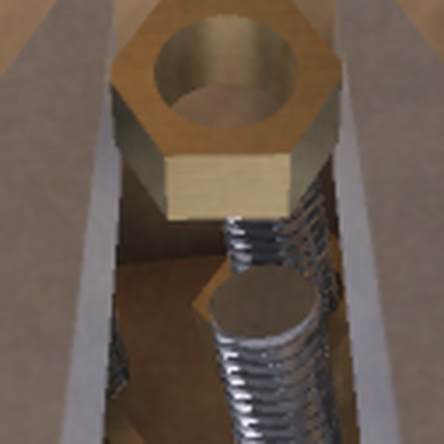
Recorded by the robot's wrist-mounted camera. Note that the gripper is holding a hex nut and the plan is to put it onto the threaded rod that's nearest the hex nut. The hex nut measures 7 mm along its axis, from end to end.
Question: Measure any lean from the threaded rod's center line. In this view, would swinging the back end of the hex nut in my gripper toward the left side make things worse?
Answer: No
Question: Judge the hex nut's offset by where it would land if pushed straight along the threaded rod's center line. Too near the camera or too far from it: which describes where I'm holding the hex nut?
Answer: Too near the camera.
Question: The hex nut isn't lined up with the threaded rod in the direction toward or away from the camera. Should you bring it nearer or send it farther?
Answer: Farther
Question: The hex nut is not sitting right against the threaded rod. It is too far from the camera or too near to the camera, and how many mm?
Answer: Too near to the camera, by 2.3 mm.
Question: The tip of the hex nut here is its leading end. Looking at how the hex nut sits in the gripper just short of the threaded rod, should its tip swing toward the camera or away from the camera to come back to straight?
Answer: Its tip should swing 14° toward the camera.
